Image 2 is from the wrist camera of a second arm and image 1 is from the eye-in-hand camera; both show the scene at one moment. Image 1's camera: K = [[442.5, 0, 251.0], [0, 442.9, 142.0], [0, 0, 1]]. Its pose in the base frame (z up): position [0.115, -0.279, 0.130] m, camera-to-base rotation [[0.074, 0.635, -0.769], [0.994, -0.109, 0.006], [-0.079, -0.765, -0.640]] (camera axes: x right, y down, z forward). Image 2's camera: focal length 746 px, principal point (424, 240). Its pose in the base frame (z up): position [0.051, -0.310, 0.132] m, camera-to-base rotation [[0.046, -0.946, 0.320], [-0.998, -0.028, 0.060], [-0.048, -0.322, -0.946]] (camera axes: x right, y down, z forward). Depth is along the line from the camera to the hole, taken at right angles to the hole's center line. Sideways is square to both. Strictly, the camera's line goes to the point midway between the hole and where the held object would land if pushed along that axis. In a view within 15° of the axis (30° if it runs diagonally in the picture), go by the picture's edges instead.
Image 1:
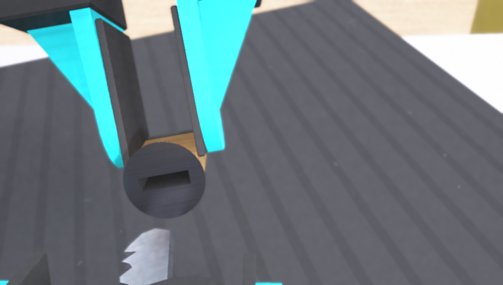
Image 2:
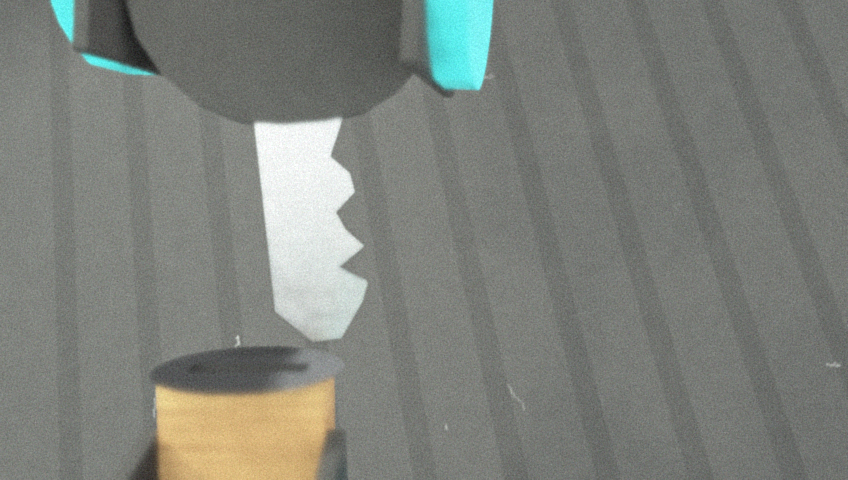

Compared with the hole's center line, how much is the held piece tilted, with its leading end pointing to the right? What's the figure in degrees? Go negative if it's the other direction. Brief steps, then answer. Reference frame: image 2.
Leading end at (326, 337)
20 mm back along its center line: (302, 107)
If it were straight, that would be at (323, 106)
The difference has a component of 21.5 px to the left
At about 11.83 px/mm, that's 21.5 / 11.83 = 1.8 mm
Its rear end leans asin(1.8 / 20) = 5° that way, so its leading end points to the right
Final answer: 5
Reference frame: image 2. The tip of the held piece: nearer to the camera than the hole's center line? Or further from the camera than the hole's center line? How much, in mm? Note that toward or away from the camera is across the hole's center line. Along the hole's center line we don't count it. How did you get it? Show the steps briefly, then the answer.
Image 2: leading end at (326, 337), hole at (249, 368)
Image 1: leading end at (150, 235), hole at (164, 181)
Let g be the gap along the axis, d the offset away from image 2's camera, and s the offset to the right in image 2
s ≈ 6.2 mm
In image 2 it looks 2.3 mm out along the axis: 0.97 g + 0.25 d - 0.01 s = 2.3
In image 1 it looks 1.0 mm across the axis (right is positive): 0.66 d - 0.75 s = 1.0
Solving: g = 0.2 mm, d = 8.6 mm
Final answer: 8.6 mm further
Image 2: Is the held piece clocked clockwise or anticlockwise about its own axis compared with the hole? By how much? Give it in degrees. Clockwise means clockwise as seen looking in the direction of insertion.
9° anticlockwise
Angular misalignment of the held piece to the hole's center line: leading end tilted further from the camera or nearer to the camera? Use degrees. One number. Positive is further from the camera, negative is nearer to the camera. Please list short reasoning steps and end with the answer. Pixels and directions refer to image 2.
If it were straight, the held piece would be seen about 78° from end-on
It's seen about 79° from end-on
Its rear end leans 79 - 78 = 1° further from the camera, so its leading end points nearer to the camera
Final answer: -1
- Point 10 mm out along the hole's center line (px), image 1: (156, 204)
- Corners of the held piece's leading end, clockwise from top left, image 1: (142, 233), (155, 228), (159, 237), (146, 242)
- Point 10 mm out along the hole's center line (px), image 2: (247, 235)
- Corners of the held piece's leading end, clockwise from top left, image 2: (312, 337), (339, 333), (341, 337), (312, 341)
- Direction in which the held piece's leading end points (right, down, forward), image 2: [0.09, 0.99, 0.08]
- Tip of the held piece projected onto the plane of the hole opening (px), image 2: (326, 340)
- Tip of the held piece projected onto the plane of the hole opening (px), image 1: (151, 234)
